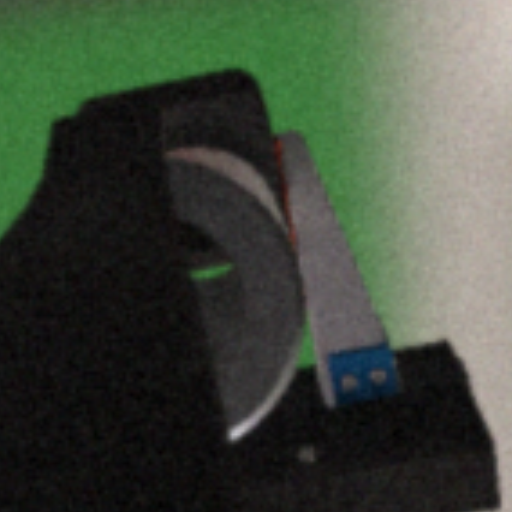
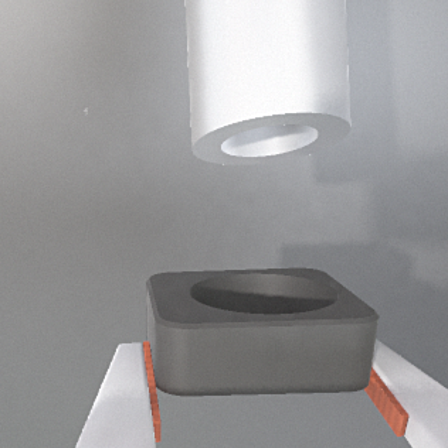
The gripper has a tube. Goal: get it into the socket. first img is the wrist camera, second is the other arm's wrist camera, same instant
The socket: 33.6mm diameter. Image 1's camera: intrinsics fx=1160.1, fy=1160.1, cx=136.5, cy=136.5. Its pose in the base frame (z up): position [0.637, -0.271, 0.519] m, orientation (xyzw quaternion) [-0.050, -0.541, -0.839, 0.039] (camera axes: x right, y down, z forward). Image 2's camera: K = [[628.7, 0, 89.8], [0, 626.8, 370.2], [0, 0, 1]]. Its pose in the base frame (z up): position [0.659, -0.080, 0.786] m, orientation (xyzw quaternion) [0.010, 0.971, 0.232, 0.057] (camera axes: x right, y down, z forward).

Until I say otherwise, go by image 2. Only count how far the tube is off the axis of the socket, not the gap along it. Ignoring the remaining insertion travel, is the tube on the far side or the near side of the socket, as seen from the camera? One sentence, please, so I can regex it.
It is on the far side.
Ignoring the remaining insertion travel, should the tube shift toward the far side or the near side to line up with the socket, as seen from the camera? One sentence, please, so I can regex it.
It should shift toward the near side.
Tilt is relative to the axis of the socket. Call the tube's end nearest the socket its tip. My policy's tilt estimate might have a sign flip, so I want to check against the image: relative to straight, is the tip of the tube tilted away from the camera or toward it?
The tip is tilted toward the camera.
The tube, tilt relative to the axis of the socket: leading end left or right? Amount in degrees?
right, 6°
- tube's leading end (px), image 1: [198, 228]
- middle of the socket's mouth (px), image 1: [193, 188]
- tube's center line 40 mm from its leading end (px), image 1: [188, 246]
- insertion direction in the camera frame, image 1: [0.00, -0.35, 0.94]
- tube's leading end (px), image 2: [268, 141]
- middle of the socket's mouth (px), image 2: [261, 291]
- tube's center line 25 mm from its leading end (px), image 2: [263, 27]
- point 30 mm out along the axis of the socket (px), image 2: [271, 156]
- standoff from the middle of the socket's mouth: 32.7 mm
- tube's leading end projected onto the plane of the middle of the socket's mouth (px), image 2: [259, 286]
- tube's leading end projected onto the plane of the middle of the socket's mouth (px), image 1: [191, 168]
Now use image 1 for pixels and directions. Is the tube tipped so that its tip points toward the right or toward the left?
Its tip points toward the right.
